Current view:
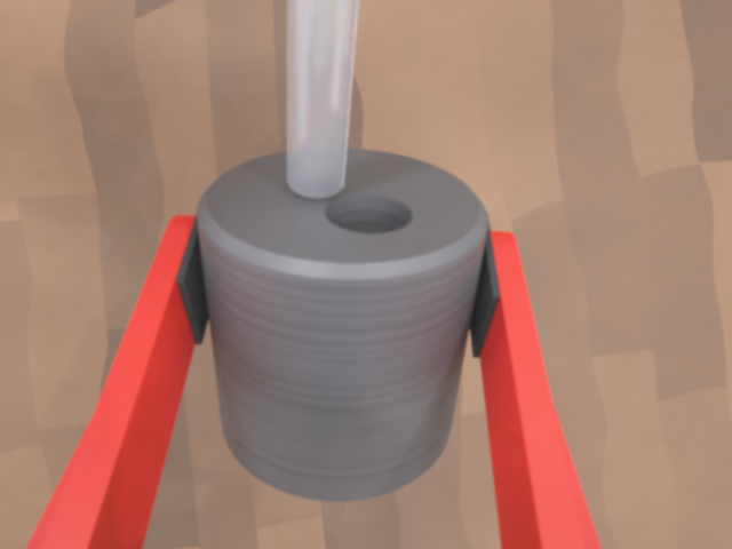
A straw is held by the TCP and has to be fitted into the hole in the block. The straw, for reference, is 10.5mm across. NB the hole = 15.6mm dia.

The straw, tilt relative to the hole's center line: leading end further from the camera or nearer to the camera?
Further

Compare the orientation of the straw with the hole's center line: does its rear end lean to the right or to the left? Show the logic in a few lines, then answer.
Leading end at [316, 180]
20 mm back along its center line: [320, 80]
If it were straight, that would be at [316, 69]
The difference has a component of 4.9 px to the right
At about 6.08 px/mm, that's 4.9 / 6.08 = 0.8 mm
Its rear end leans asin(0.8 / 20) = 2° that way, so its leading end points to the left
=> Right

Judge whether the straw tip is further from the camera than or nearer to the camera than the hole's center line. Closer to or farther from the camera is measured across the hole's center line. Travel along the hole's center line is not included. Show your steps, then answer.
Leading end at [316, 180], hole at [368, 212]
Gap along the axis ≈ 2.0 mm
Pushed straight in, it lands at [316, 190]
Its miss has a component of 20.3 px further from the camera
Scale that way ≈ 2.33 px/mm
Offset = 20.3 / 2.33 = 8.7 mm
=> Further
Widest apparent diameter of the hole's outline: 88 px
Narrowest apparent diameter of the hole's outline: 39 px
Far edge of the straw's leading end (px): [317, 164]
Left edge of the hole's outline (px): [324, 211]
